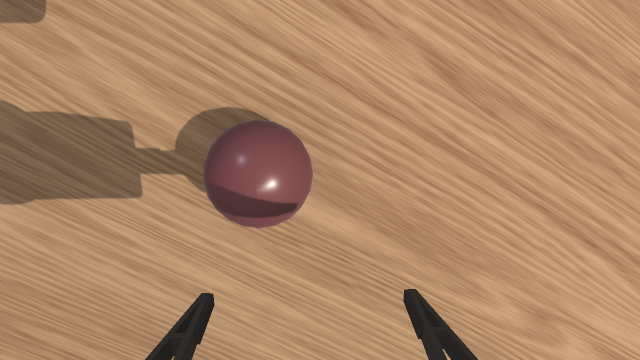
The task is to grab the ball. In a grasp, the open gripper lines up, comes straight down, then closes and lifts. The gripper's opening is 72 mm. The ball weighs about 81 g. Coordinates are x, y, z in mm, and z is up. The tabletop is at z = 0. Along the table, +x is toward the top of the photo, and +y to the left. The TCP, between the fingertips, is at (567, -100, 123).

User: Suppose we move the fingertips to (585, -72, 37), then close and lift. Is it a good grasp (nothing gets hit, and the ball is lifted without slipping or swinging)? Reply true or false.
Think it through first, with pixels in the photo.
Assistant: Open fingertips: (197, 180) and (321, 178)
Their height above the table: 37 mm
Way in: clear.
The fingers overlap it by 27 mm from their tips.
Width at the pads: 62 mm
Once gripped, the pads press on it about 10° from head-on.
Weight: about 81 g
Center of mass: (259, 174), 2 mm horizontally from the middle of where it's gripped
The pads can hold that.
Answer: true
